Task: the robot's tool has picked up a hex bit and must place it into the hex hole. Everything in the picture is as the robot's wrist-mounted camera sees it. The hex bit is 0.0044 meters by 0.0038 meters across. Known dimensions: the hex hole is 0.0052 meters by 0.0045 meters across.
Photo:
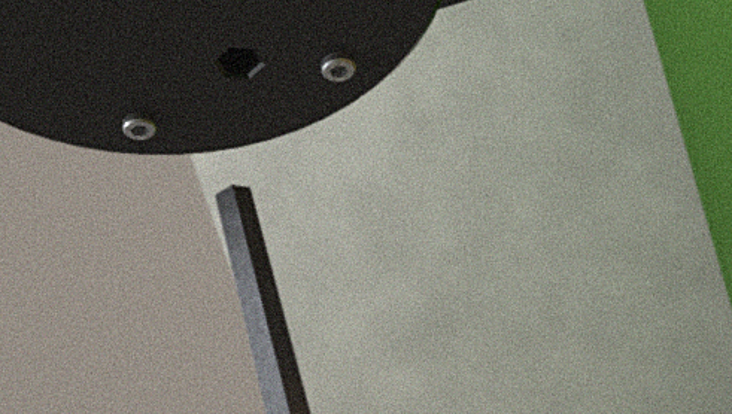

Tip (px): [233, 195]
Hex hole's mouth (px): [239, 63]
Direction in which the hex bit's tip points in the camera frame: [-0.27, -0.68, 0.69]
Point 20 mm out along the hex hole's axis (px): [244, 202]
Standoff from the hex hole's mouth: 0.0188 m
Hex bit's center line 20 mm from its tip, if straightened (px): [238, 368]
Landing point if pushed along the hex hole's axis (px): [229, 65]

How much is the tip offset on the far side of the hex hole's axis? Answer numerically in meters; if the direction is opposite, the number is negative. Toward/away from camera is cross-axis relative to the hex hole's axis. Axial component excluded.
0.0003

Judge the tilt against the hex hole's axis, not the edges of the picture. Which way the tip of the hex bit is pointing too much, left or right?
It points too much to the left.

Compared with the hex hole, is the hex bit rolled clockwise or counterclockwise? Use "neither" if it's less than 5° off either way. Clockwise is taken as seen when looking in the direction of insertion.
Clockwise

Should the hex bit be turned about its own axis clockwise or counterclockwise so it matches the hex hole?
Counterclockwise

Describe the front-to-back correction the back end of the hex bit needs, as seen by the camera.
Leaning away from the camera
